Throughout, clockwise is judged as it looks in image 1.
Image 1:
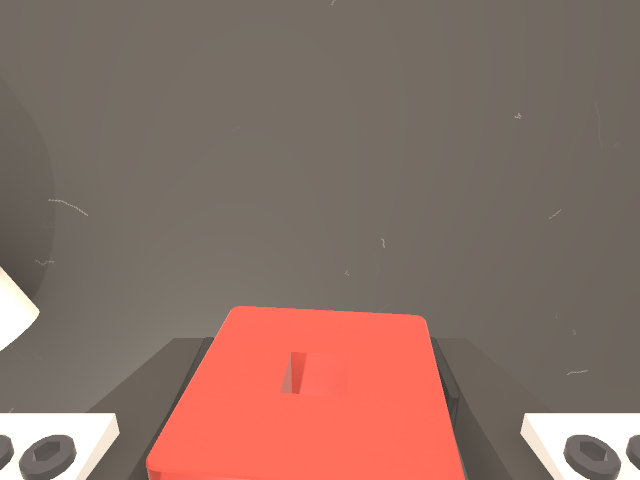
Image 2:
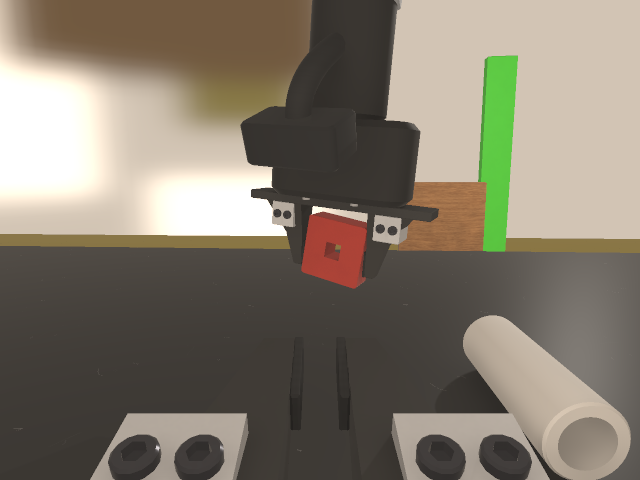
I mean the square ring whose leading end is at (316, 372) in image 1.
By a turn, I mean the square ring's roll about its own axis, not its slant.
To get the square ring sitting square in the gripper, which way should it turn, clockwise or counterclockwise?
Counterclockwise
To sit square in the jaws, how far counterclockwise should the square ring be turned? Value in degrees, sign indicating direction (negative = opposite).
6
